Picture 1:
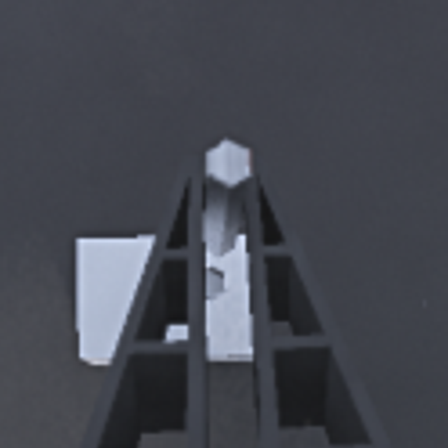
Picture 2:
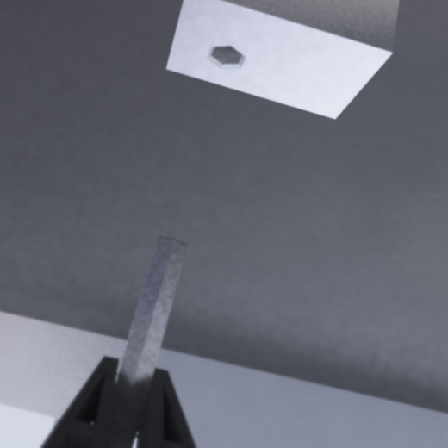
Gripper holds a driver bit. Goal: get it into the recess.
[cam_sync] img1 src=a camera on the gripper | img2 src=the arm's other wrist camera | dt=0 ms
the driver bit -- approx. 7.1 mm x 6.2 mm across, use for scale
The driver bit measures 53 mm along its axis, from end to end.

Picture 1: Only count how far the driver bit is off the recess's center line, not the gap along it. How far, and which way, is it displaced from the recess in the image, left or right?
2 mm right
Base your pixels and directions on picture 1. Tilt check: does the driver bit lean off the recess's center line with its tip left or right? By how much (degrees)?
1° left
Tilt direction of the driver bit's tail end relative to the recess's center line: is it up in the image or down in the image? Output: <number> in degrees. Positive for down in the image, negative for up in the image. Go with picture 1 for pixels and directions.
-2
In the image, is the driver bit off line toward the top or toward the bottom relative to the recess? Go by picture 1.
Toward the top
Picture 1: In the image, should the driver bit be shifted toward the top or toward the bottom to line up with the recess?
Toward the bottom
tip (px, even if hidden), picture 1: (218, 240)
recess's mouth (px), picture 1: (210, 281)
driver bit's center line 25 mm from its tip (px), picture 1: (222, 209)
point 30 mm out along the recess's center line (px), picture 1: (210, 261)
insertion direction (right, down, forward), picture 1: [-0.02, 0.40, 0.92]
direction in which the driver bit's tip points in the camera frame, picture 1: [-0.05, 0.43, 0.90]
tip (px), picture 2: (172, 241)
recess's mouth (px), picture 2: (225, 57)
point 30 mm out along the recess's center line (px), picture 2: (197, 175)
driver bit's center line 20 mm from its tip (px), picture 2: (145, 338)
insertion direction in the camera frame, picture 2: [0.23, -0.91, 0.34]
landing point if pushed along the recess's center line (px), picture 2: (217, 60)
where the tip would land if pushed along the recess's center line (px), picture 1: (217, 274)
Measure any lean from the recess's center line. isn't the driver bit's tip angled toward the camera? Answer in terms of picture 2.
yes
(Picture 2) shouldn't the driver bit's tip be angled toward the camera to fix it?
no
